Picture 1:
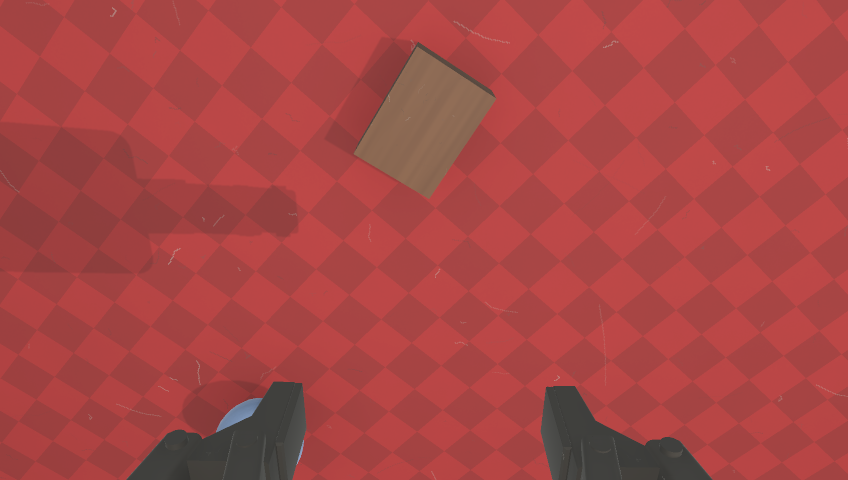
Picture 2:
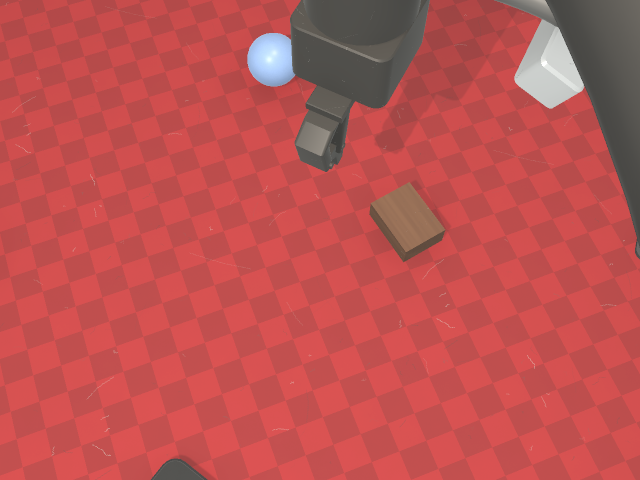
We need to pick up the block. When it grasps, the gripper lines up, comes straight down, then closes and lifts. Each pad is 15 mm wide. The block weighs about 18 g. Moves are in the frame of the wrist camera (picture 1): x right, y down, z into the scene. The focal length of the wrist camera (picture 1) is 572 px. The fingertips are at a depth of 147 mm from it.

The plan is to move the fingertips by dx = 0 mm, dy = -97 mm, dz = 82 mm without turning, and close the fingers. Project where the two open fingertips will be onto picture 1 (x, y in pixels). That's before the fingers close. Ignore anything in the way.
(348, 104) and (501, 106)

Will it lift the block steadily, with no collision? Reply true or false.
true
